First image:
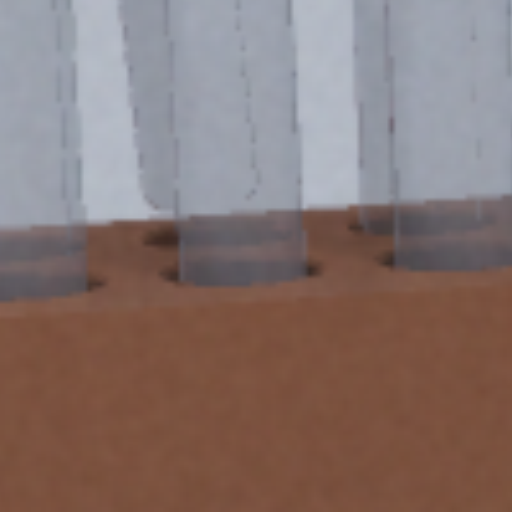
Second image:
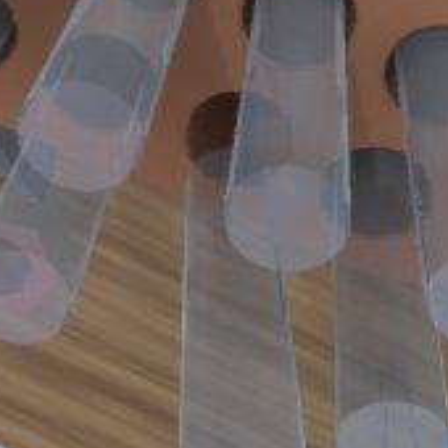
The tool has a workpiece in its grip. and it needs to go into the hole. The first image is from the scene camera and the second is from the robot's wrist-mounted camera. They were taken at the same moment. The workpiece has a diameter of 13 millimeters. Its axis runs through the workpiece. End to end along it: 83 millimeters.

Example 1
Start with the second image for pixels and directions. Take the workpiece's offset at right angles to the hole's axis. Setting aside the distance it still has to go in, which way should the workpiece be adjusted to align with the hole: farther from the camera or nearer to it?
Nearer
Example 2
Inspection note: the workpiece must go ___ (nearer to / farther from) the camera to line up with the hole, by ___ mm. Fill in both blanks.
Nearer to, 5.6 mm
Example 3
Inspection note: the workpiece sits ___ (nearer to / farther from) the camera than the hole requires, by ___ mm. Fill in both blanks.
Farther from, 5.6 mm
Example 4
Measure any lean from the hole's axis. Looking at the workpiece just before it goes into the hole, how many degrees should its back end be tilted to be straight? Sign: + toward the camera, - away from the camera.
-6°
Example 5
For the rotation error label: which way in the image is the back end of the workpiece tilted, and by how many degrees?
Right, 6°
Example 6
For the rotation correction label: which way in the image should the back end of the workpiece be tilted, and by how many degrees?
Left, 6°
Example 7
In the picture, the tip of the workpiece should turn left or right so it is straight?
right
